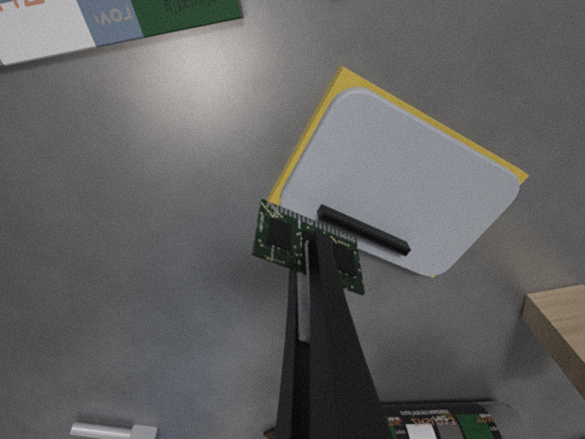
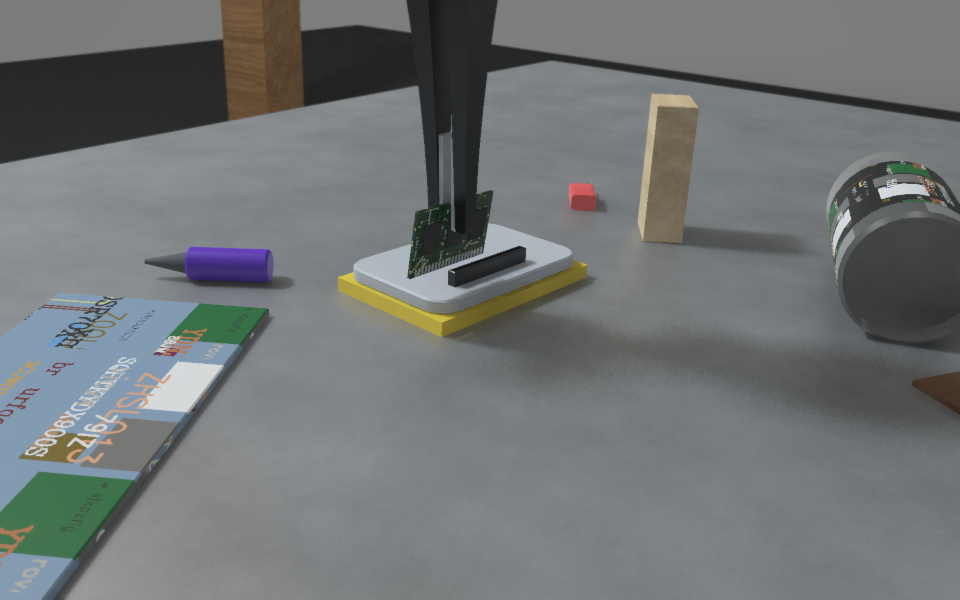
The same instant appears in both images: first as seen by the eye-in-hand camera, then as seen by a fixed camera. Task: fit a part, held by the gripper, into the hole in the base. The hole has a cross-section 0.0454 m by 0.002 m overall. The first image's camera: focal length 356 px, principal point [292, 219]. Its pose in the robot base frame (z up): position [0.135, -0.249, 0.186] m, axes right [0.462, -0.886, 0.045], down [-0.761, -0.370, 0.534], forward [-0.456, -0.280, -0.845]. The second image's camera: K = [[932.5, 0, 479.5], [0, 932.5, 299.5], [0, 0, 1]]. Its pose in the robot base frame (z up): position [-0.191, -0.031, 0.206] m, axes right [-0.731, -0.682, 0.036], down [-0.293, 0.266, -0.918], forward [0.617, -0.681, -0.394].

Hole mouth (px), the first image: [366, 235]
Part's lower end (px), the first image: [310, 219]
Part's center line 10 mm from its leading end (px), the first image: [310, 236]
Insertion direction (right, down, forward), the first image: [-0.04, -0.53, 0.84]
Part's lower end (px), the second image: [446, 265]
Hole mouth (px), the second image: [488, 258]
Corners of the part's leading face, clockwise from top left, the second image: [407, 277], [480, 252], [482, 253], [410, 279]
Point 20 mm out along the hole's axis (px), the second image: [490, 216]
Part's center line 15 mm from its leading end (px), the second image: [451, 234]
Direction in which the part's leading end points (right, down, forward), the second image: [-0.15, 0.86, 0.49]
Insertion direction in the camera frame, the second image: [-0.04, 0.92, 0.39]
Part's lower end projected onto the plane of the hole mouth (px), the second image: [446, 274]
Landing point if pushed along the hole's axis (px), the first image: [309, 214]
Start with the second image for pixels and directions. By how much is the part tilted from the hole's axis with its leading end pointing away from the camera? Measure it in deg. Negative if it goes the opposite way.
6
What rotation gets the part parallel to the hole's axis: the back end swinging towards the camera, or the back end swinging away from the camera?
Away
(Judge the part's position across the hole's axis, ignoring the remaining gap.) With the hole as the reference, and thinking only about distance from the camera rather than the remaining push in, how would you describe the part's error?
Closer to the camera than the target
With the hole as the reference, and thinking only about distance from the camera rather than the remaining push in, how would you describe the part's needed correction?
Further from the camera
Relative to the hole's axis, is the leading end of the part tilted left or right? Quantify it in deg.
Left, 6°
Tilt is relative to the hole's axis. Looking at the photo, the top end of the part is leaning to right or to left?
right
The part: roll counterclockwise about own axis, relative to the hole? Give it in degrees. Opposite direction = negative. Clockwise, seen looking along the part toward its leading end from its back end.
1
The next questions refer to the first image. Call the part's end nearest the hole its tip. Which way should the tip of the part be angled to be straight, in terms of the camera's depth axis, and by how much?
Away from the camera, 6°
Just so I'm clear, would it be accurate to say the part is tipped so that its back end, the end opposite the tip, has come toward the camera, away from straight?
No
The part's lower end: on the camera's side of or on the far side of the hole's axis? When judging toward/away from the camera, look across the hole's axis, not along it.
Camera's side
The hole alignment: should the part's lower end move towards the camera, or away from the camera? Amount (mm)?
Away, 19.0 mm
